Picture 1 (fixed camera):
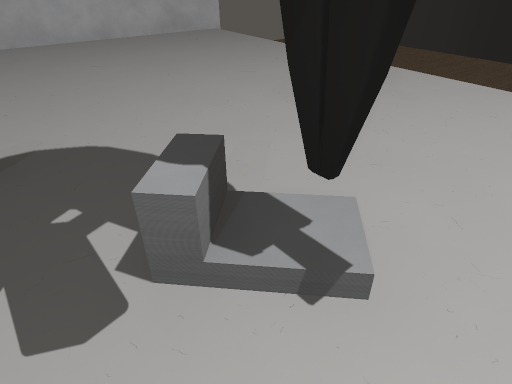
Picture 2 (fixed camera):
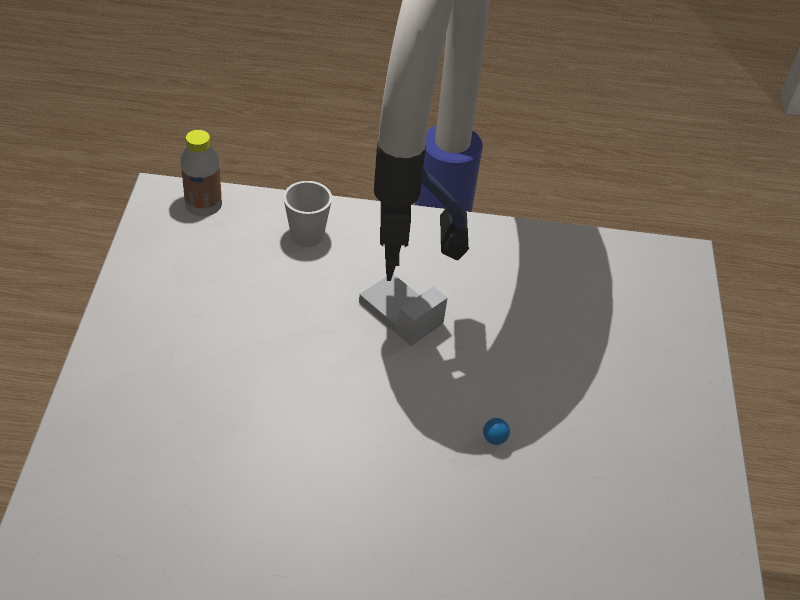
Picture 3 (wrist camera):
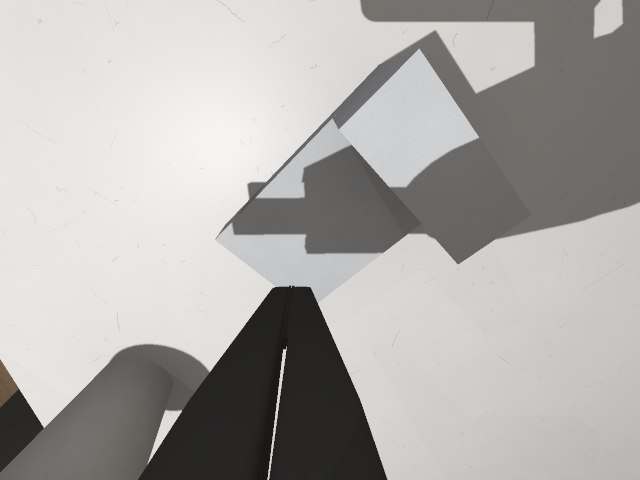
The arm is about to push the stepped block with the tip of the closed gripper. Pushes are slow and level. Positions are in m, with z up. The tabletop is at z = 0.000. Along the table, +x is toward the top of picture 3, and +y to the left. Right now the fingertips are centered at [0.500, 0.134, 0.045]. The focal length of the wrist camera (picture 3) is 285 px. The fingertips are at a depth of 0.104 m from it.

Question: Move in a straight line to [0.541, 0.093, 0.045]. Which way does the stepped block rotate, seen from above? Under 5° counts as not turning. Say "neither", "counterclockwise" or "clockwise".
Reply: neither
